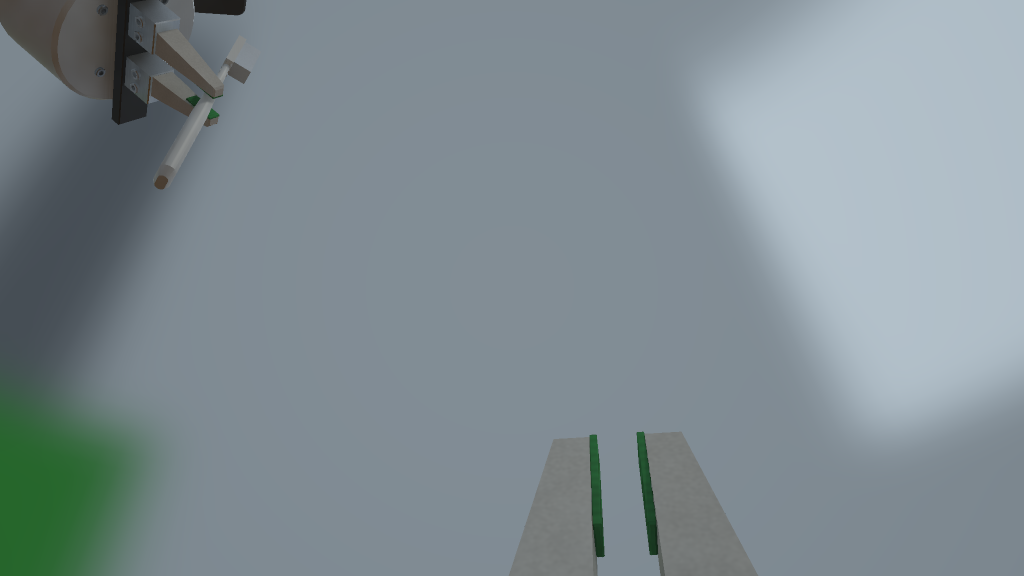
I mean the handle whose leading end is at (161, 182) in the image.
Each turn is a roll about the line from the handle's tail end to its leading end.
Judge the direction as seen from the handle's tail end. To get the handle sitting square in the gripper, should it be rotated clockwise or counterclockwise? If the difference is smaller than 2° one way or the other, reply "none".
clockwise
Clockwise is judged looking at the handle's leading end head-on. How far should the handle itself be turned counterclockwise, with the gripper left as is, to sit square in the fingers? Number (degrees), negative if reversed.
14
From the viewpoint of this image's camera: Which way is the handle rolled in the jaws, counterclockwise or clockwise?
clockwise
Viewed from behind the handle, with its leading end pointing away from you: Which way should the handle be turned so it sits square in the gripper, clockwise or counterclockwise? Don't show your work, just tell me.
clockwise
